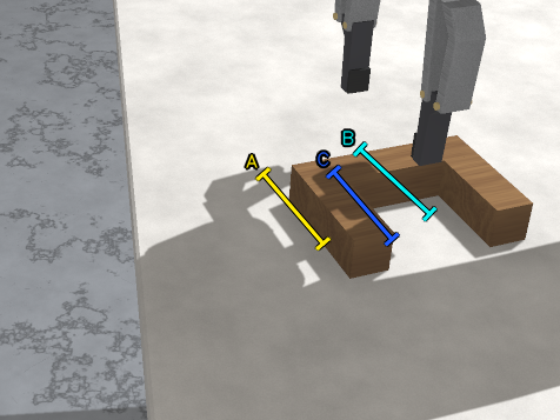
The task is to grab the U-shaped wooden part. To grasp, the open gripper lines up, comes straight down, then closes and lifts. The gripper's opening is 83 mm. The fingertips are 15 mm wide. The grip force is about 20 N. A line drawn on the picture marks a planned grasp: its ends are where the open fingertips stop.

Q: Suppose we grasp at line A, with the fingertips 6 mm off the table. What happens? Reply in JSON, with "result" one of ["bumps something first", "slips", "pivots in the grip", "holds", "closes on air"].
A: {"result": "bumps something first"}
